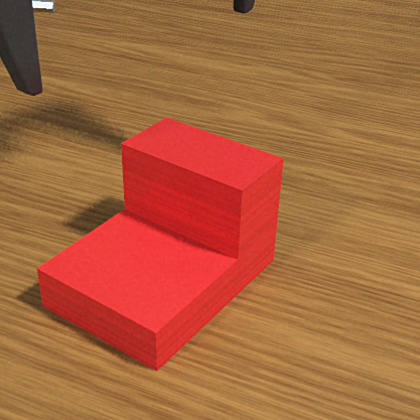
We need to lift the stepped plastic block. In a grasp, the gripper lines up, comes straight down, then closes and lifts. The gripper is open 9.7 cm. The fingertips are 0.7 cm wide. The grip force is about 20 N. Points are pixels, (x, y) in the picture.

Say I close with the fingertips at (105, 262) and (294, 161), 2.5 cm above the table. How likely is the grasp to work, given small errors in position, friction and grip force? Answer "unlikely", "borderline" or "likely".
likely
